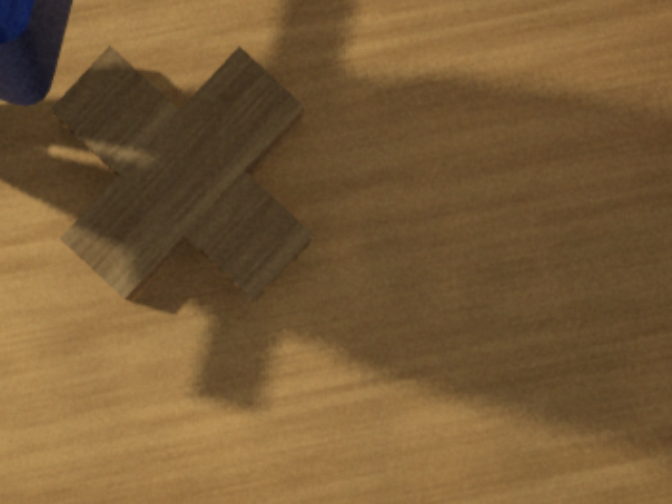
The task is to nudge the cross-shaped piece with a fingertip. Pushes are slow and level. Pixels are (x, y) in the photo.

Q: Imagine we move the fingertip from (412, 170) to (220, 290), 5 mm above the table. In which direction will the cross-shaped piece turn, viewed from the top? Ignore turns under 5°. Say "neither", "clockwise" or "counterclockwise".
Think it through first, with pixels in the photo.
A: In the photo, it goes mostly left.
The center of mass is at (184, 178).
The push's line passes below the center of mass.
Pushing left, below the center of mass, turns it clockwise.
Answer: clockwise
